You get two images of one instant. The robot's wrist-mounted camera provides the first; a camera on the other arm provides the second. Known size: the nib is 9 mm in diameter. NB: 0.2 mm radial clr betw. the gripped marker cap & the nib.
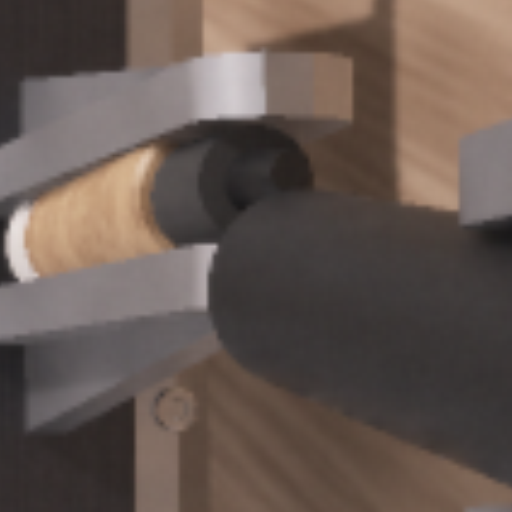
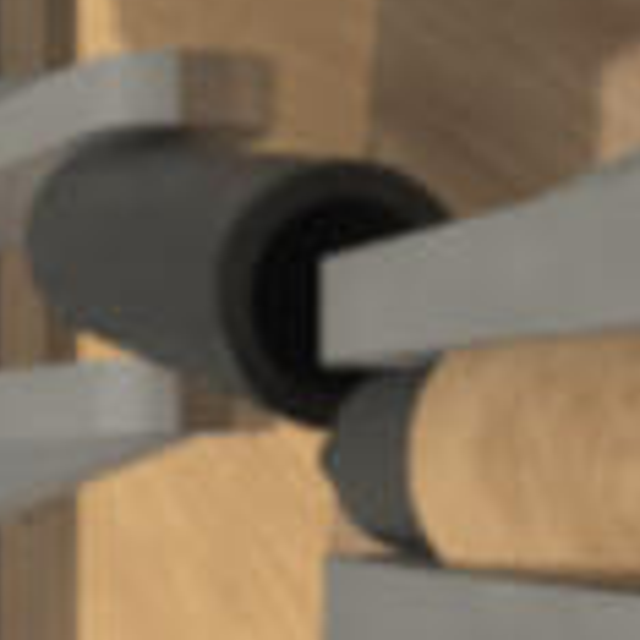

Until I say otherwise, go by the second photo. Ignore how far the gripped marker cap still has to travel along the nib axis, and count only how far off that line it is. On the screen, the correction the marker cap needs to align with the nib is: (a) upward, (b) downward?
(b) downward
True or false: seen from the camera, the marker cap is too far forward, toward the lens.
False
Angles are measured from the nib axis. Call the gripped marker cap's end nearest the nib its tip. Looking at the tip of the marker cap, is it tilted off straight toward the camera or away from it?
Toward
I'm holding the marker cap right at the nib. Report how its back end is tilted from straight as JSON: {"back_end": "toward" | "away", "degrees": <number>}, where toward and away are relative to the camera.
{"back_end": "away", "degrees": 4}
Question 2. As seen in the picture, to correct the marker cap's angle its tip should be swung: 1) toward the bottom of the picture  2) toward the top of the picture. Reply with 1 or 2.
2
